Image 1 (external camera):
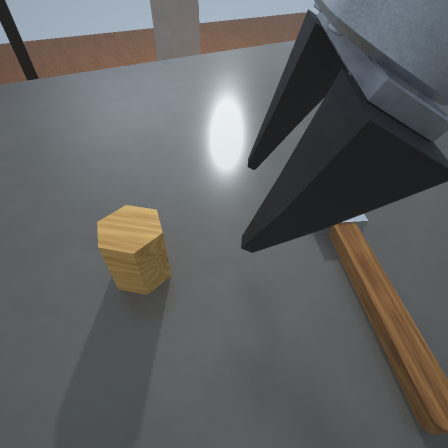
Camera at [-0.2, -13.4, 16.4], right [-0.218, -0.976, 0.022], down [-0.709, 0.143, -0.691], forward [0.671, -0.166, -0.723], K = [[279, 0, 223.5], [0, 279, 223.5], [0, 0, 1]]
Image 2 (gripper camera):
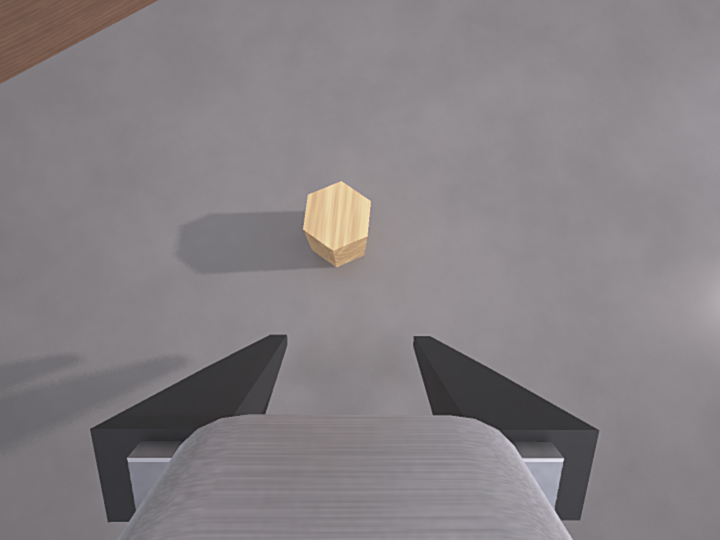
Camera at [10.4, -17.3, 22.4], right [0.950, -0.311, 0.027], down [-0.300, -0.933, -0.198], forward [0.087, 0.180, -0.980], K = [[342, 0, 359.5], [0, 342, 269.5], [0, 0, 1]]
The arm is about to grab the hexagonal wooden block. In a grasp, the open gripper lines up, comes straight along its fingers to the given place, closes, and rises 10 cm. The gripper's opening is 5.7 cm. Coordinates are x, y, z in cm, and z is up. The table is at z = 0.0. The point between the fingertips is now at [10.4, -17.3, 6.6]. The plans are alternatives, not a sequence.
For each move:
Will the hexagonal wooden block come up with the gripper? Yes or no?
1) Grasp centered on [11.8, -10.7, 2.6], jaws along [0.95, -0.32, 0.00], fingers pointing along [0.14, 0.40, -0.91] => Yes
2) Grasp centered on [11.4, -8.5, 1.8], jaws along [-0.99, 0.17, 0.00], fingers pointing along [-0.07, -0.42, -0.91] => No
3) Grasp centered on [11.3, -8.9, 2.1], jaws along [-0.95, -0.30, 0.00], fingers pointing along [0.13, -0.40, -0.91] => No
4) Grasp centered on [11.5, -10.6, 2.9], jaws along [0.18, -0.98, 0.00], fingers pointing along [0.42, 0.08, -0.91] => Yes
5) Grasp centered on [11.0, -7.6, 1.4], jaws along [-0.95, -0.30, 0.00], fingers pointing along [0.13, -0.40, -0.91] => No
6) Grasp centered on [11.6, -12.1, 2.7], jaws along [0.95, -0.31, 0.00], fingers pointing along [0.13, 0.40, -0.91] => No
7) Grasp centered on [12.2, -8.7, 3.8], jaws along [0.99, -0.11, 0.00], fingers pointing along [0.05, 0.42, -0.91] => No
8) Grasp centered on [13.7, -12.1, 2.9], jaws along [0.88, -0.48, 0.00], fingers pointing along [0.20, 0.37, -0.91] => No
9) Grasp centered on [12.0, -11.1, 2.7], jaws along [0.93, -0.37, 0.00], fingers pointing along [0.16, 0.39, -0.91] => Yes
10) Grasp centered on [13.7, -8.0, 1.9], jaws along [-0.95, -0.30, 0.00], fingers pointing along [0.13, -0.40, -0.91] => No
